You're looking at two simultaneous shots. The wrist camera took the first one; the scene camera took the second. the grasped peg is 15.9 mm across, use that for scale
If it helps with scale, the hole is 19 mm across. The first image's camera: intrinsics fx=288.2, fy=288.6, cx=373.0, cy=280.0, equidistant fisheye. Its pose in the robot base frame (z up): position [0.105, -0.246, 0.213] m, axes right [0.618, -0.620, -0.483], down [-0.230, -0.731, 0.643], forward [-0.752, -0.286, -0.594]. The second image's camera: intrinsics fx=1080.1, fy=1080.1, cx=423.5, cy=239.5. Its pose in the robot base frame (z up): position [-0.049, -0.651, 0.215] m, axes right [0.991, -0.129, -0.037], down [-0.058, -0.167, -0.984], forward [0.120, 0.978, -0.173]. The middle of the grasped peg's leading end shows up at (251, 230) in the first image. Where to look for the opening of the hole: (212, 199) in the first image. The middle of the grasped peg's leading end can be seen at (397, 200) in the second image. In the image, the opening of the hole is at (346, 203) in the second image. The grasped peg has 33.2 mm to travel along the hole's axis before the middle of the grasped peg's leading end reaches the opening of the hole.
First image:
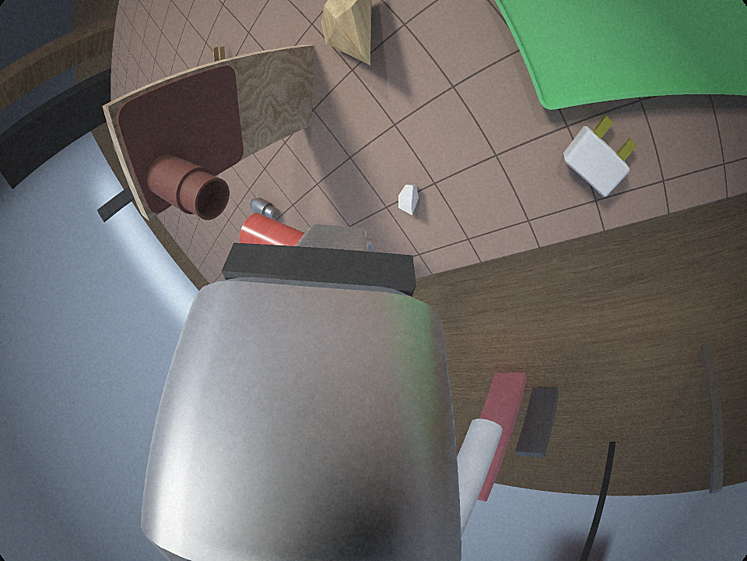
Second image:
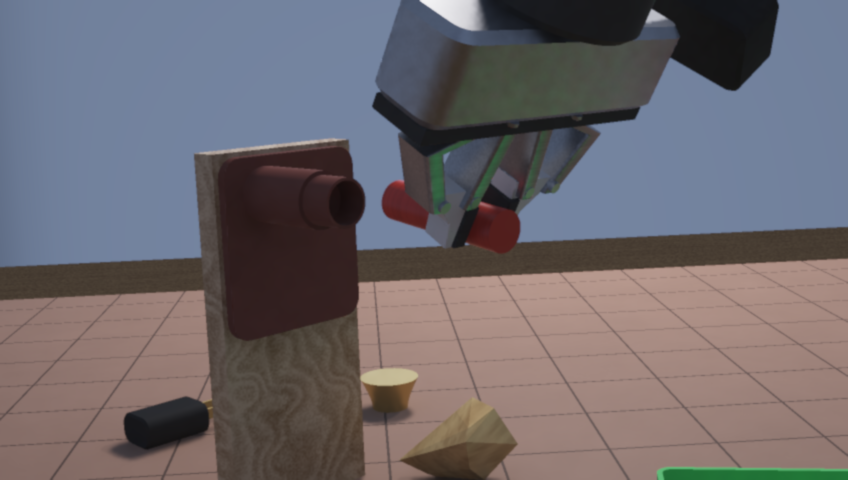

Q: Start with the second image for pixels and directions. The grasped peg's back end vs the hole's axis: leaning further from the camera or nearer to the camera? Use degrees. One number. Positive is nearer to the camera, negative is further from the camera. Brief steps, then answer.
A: If it were straight, the grasped peg would be seen about 44° from end-on
It's seen about 42° from end-on
Its back end leans 44 - 42 = 2° nearer to the camera, so its tip points further from the camera
So: 2
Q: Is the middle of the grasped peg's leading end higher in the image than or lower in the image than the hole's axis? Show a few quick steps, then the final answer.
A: Tip at (397, 200), hole at (346, 203)
Gap along the axis ≈ 33.2 mm
Pushed straight in, it lands at (342, 194)
Its miss has a component of 8.2 px toward the top of the picture
Scale that way ≈ 2.4 px/mm
Offset = 8.2 / 2.4 = 3.4 mm
So: higher
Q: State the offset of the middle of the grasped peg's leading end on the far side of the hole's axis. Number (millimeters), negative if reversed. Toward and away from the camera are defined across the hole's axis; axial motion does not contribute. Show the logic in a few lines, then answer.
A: The second image: tip at (397, 200), hole at (346, 203)
The first image: tip at (251, 230), hole at (212, 199)
Let g be the gap along the axis, d the offset away from the second image's camera, and s the offset downward in the second image
s ≈ -3.4 mm
In the second image it looks 19.7 mm out along the axis: 0.66 g + 0.75 d = 19.7
In the first image it looks 21.2 mm out along the axis: 0.65 g - 0.49 d + 0.57 s = 21.2
Solving: g = 33.3 mm, d = -3.0 mm
So: -3.0
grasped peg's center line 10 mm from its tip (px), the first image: (269, 238)
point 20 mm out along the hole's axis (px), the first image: (237, 211)
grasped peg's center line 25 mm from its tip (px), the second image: (439, 212)
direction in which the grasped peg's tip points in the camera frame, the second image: [-0.65, -0.21, 0.72]
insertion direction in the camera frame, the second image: [-0.71, -0.10, 0.70]
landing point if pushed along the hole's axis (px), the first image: (207, 206)
